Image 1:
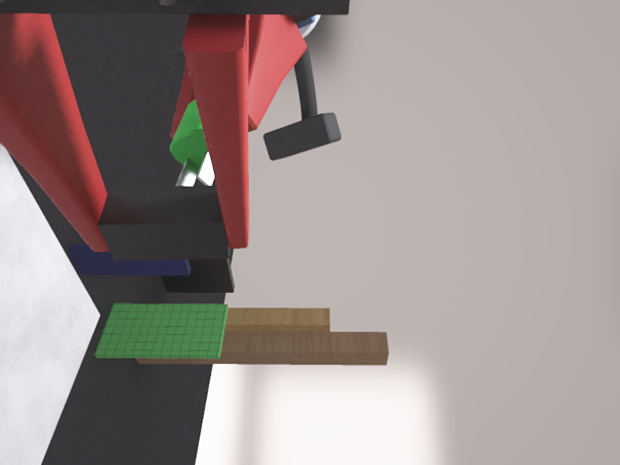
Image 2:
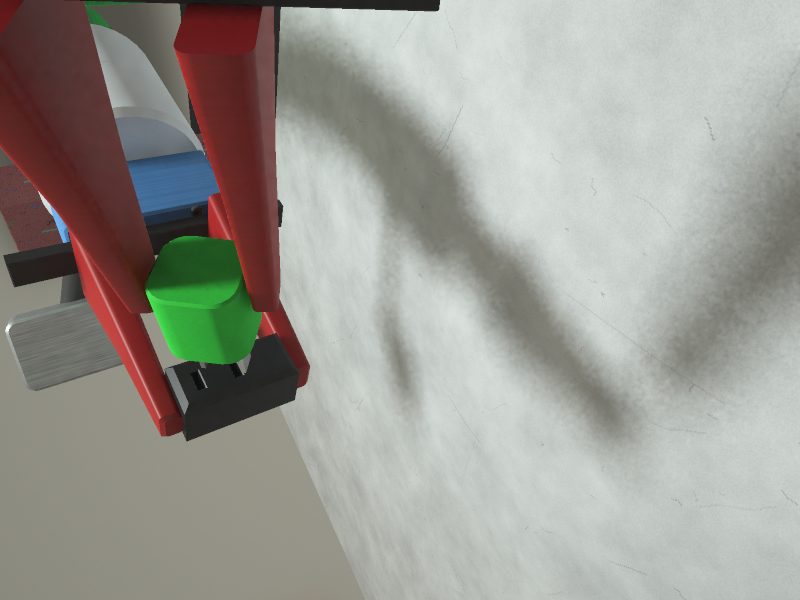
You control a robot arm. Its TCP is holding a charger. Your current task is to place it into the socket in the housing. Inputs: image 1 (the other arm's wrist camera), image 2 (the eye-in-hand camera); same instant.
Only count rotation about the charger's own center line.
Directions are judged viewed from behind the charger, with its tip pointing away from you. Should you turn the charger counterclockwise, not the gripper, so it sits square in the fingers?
yes
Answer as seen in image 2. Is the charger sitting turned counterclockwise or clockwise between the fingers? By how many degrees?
9° clockwise
